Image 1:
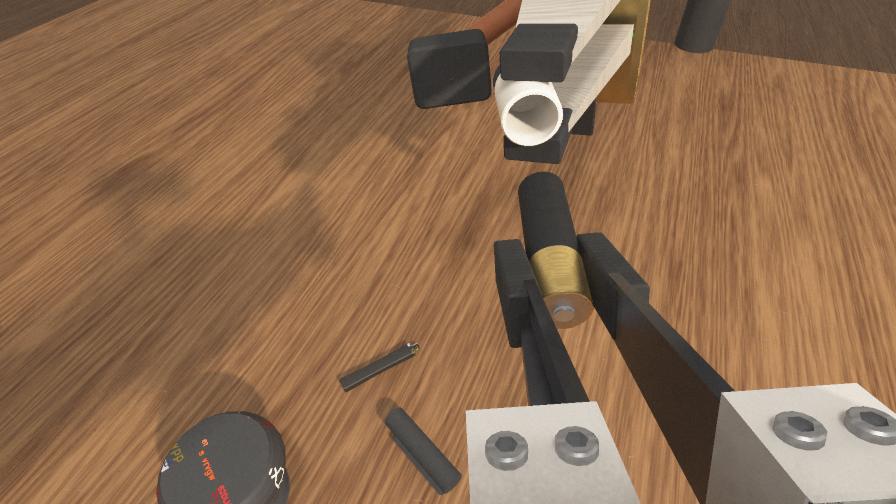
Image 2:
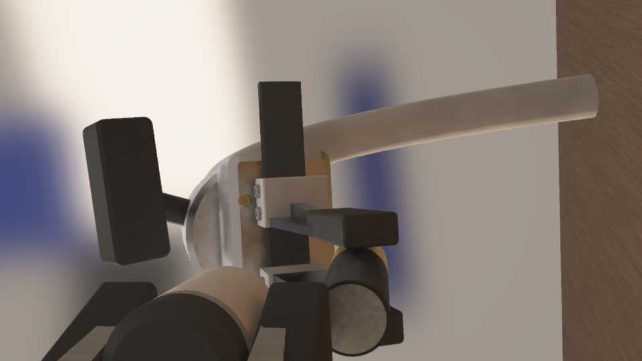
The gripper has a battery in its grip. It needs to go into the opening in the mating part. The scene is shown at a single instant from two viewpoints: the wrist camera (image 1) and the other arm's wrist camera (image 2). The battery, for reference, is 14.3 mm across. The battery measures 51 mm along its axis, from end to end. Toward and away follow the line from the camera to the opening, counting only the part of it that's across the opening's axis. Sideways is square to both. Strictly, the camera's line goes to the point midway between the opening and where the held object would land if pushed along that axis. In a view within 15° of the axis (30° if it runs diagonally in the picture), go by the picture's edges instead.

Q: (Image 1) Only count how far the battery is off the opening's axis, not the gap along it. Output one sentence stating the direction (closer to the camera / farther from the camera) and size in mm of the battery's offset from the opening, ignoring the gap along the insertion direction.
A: The battery is 20.8 mm farther from the camera.

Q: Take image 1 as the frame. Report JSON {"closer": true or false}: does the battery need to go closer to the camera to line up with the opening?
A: {"closer": true}

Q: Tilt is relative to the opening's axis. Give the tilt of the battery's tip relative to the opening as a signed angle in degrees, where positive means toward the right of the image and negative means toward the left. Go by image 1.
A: +3°

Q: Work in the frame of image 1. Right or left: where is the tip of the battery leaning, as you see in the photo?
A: right

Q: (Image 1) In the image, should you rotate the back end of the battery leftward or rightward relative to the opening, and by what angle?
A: Rightward, 3°
